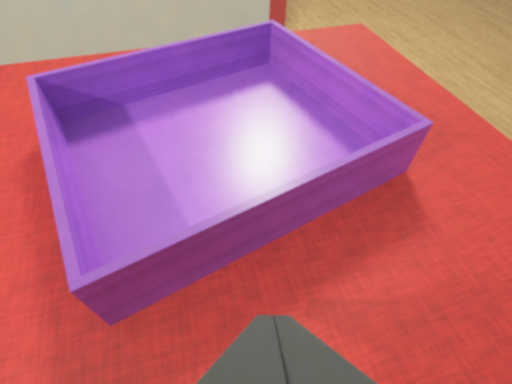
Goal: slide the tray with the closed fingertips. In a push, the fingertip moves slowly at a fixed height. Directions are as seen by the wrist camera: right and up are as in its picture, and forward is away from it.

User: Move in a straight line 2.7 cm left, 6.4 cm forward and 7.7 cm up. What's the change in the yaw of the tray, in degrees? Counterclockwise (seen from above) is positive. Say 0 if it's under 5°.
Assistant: 0

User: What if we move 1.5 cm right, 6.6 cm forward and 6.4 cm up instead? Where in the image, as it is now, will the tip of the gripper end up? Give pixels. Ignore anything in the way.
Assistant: [292, 163]

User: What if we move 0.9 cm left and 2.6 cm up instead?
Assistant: [249, 249]
